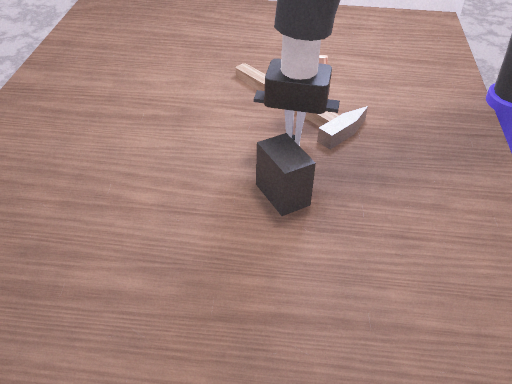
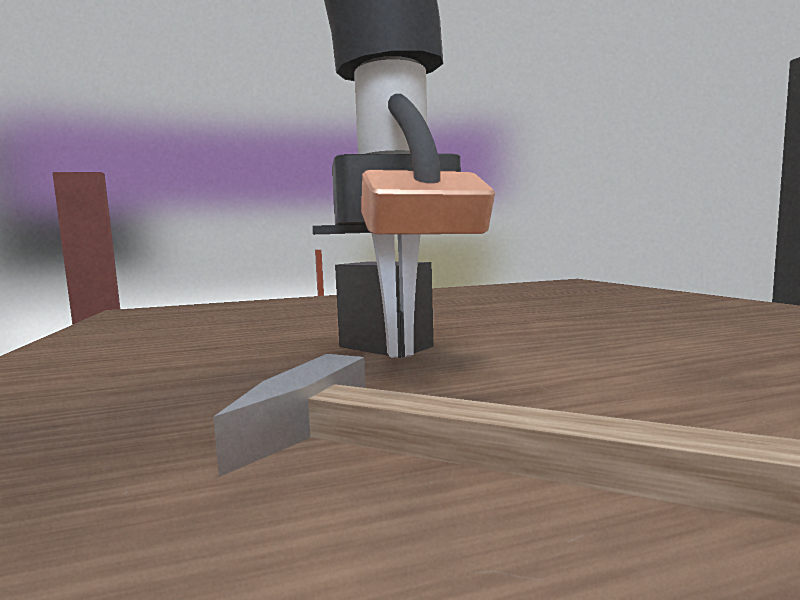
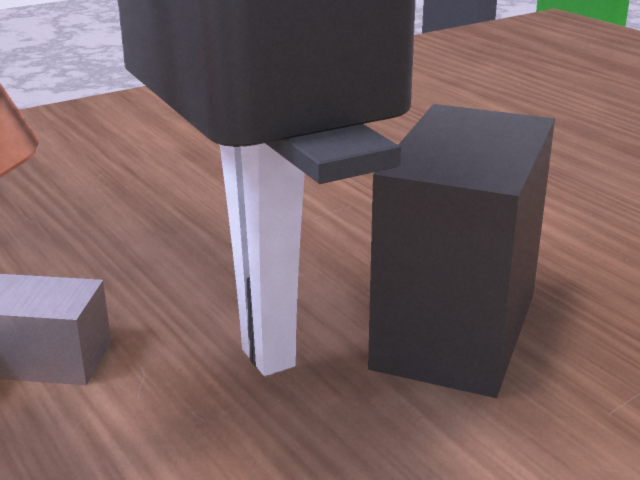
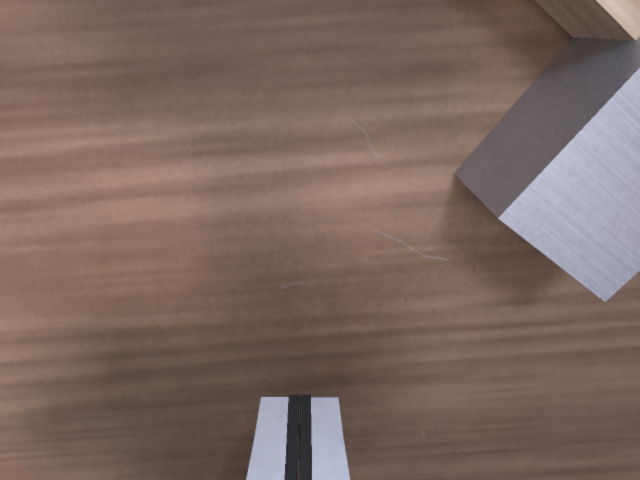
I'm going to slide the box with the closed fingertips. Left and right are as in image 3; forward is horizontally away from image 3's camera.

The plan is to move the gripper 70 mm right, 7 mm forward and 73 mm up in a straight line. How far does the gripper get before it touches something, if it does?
About 46 mm
